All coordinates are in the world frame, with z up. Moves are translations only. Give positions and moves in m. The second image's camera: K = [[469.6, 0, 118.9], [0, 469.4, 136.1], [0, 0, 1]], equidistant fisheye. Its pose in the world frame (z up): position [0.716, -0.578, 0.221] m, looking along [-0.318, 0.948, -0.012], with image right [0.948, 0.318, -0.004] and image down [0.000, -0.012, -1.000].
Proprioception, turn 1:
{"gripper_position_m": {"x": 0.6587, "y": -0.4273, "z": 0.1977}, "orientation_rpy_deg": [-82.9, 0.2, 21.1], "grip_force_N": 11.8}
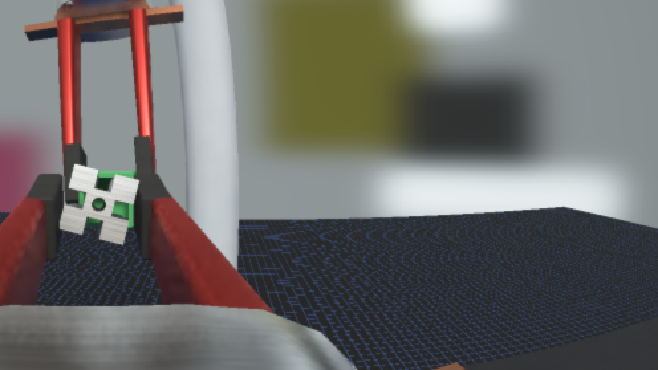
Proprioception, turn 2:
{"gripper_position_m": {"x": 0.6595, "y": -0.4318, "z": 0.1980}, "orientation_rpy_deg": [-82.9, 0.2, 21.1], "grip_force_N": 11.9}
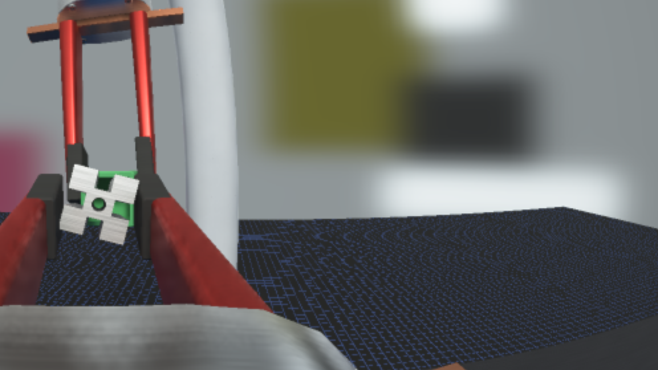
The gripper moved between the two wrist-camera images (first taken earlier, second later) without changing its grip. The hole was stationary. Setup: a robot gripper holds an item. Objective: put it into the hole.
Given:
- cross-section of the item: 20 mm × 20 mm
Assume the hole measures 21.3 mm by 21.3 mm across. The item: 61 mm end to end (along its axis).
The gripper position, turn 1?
{"x": 0.6587, "y": -0.4273, "z": 0.1977}
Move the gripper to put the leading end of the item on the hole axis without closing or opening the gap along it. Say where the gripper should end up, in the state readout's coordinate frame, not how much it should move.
{"x": 0.6595, "y": -0.4318, "z": 0.1977}
